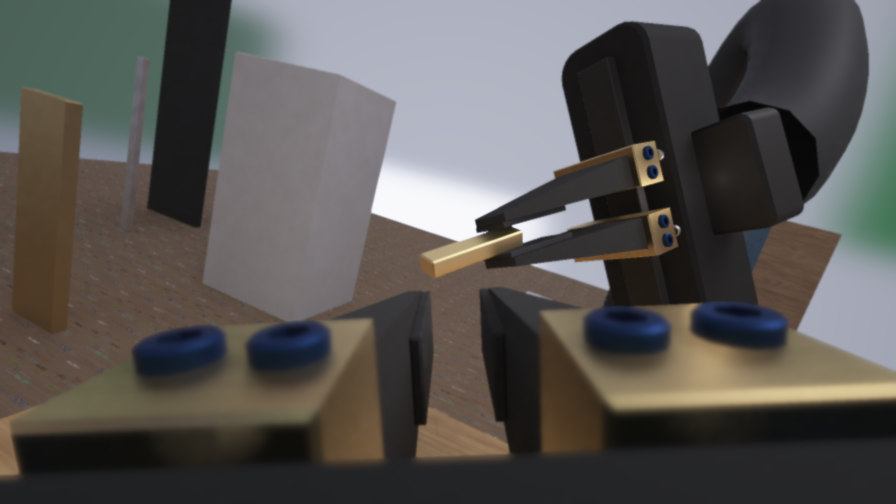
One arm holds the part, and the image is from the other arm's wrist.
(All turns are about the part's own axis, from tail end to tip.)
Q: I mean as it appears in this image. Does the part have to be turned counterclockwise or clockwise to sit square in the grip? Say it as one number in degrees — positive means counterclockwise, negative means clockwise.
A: 23

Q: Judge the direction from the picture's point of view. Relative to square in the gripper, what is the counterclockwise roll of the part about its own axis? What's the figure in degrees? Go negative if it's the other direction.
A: -23

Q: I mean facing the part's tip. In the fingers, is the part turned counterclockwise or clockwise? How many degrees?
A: clockwise, 23 degrees

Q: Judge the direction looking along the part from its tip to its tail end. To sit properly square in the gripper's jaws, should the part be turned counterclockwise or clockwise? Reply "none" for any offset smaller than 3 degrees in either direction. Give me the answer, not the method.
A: counterclockwise
